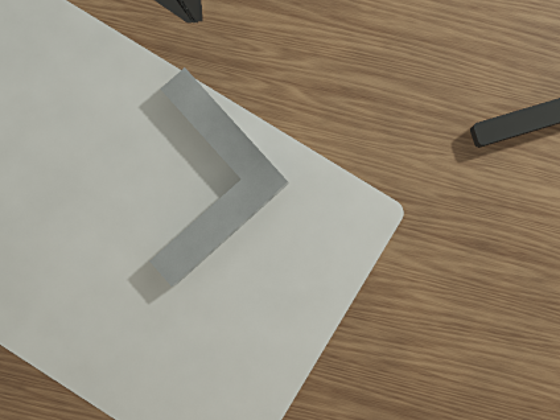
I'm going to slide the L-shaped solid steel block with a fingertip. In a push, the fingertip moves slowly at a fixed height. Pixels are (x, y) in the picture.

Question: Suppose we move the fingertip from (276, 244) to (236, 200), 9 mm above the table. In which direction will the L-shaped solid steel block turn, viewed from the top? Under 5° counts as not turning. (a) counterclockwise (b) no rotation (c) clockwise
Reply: b
